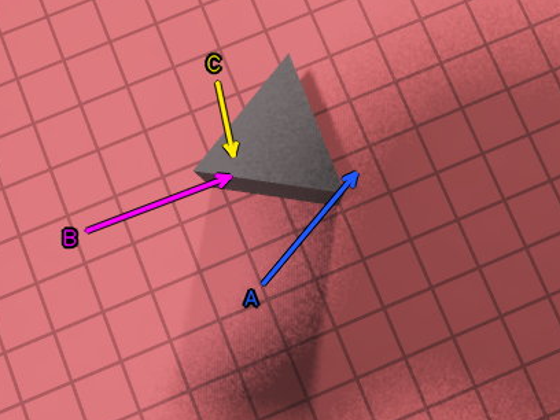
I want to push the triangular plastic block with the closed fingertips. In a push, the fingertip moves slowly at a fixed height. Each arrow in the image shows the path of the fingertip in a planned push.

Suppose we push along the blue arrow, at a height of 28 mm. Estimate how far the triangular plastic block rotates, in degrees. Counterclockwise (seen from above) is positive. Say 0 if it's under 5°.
36
